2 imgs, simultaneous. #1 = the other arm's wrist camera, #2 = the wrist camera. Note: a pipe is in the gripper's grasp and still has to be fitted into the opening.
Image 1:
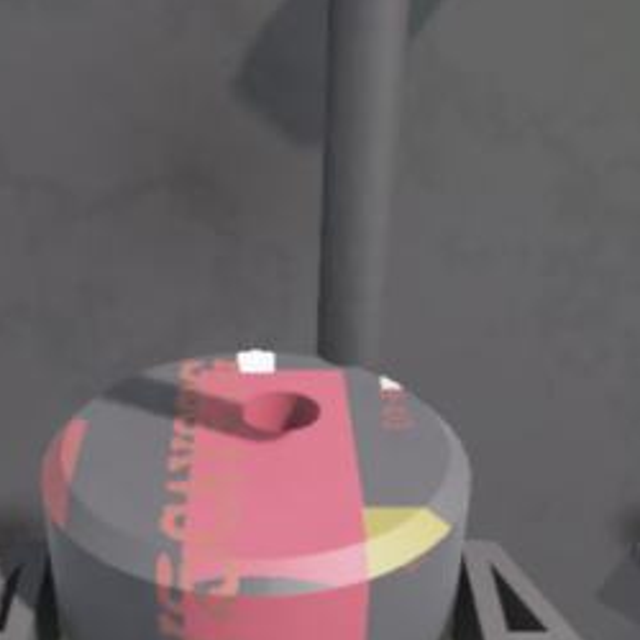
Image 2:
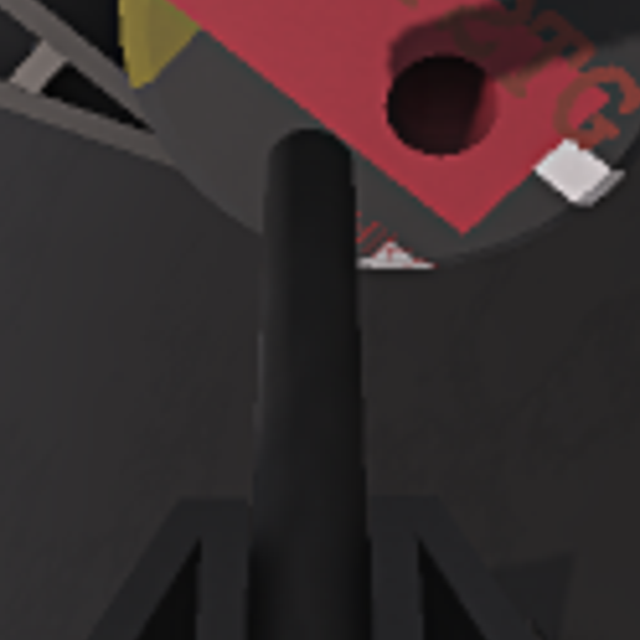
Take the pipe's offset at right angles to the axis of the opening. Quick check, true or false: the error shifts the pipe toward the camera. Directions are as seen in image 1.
True
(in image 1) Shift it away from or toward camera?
Away
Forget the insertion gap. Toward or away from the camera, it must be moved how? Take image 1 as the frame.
Away from the camera
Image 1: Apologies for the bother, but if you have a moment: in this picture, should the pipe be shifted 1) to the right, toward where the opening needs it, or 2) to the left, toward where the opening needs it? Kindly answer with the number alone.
2
